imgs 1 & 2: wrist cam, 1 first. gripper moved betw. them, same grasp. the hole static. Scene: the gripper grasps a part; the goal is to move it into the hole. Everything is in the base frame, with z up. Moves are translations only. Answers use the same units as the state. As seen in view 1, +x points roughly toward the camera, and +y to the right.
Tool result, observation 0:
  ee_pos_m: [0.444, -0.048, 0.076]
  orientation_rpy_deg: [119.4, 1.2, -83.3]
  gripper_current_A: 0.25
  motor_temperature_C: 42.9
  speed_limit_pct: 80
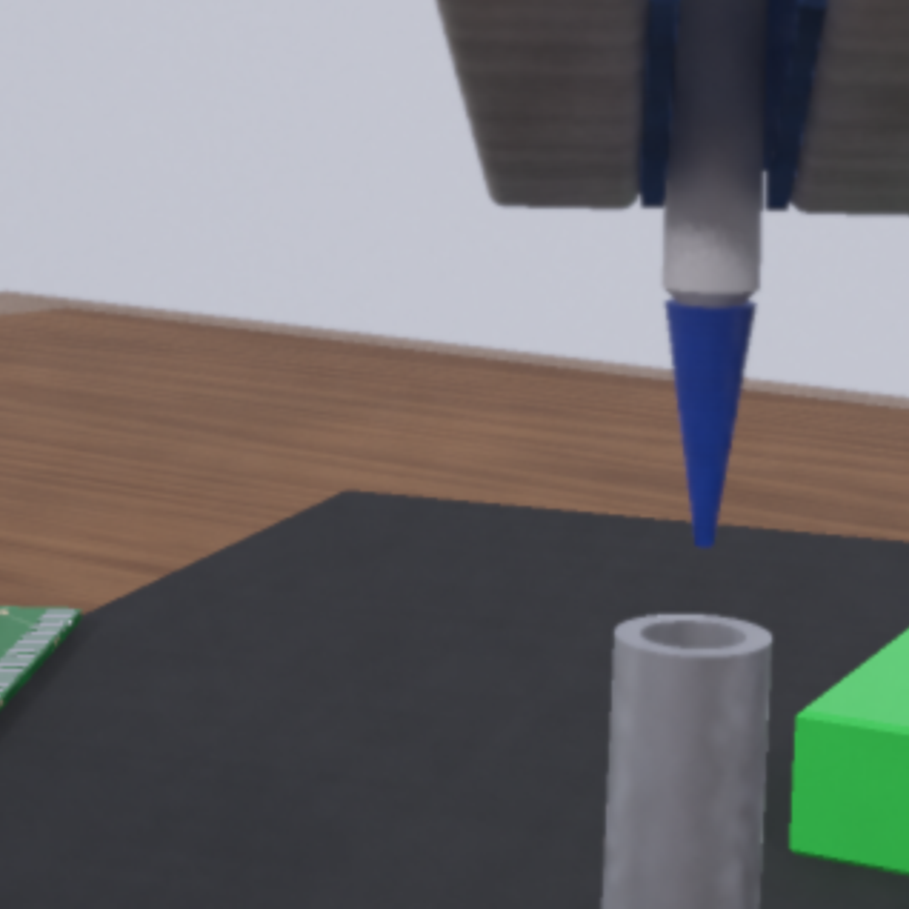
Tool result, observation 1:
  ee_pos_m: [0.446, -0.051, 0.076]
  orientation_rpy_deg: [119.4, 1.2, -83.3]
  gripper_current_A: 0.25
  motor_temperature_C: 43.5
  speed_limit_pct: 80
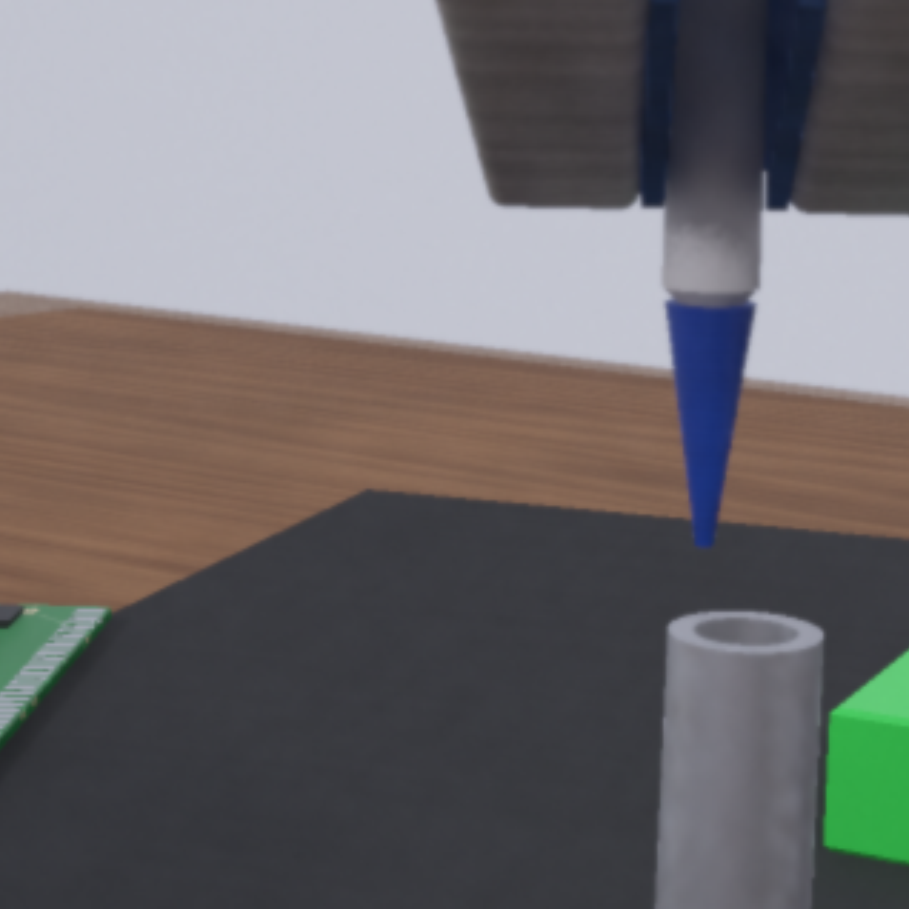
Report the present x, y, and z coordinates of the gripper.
[0.446, -0.051, 0.076]
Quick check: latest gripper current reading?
0.25 A
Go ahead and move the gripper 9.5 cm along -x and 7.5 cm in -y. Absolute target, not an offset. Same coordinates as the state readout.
[0.351, -0.126, 0.076]
